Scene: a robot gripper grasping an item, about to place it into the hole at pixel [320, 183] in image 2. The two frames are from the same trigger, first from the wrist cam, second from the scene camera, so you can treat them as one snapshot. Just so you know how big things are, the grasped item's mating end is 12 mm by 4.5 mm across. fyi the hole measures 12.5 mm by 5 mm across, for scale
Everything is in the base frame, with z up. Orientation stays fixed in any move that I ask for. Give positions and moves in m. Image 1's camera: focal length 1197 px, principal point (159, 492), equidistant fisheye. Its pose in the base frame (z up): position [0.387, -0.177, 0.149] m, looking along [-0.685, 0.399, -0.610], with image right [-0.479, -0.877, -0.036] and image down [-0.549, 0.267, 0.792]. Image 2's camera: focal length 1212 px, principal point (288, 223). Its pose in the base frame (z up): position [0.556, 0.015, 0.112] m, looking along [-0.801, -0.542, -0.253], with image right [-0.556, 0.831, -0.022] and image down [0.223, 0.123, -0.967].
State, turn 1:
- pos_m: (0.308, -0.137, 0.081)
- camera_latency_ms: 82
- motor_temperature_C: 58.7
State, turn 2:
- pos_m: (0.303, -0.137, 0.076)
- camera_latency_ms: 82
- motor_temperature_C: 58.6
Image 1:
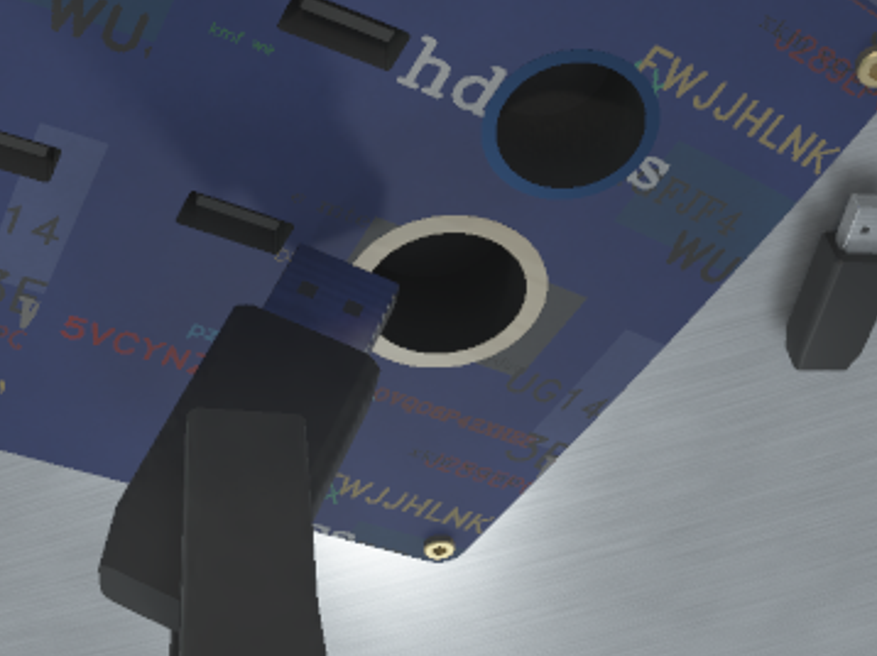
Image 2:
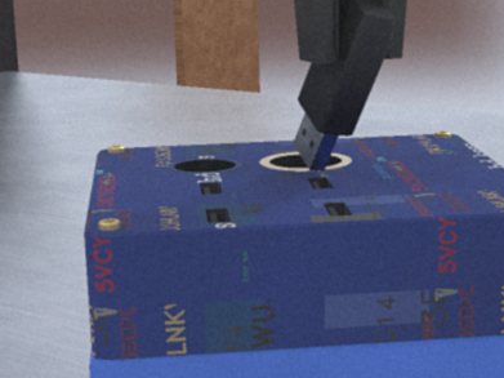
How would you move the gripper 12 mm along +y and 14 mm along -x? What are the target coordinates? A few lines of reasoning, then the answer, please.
Now at (0.303, -0.137, 0.076)
Move by (-0.014, 0.012, 0.000)
x: 0.303 - 0.014 = 0.289
y: -0.137 + 0.012 = -0.125
z: 0.076 + 0.000 = 0.076
So: (0.289, -0.125, 0.076)
